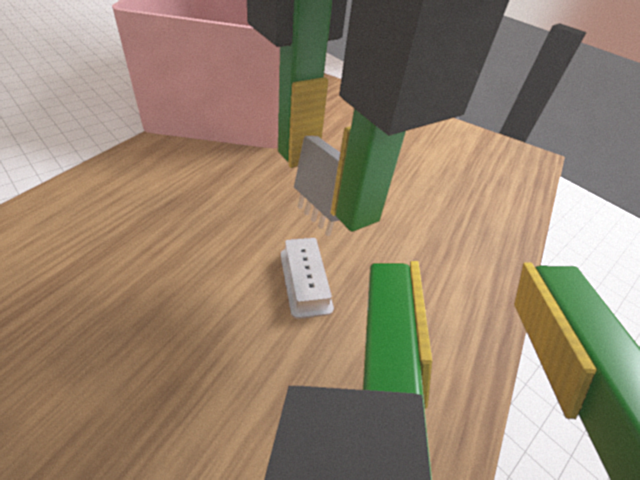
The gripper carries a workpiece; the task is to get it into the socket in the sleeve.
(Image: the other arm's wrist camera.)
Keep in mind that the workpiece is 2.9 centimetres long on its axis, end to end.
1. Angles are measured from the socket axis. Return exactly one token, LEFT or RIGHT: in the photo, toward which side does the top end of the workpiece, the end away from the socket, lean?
RIGHT
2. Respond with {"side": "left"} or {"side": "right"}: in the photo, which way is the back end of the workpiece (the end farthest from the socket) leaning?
{"side": "right"}
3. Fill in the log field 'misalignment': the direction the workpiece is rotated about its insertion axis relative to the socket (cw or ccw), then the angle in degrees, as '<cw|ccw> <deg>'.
ccw 20
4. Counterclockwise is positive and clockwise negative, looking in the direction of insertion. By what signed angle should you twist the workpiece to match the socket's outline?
-20°
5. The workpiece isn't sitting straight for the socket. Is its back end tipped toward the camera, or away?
Away
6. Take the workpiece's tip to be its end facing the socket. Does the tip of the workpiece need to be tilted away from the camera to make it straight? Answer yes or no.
yes
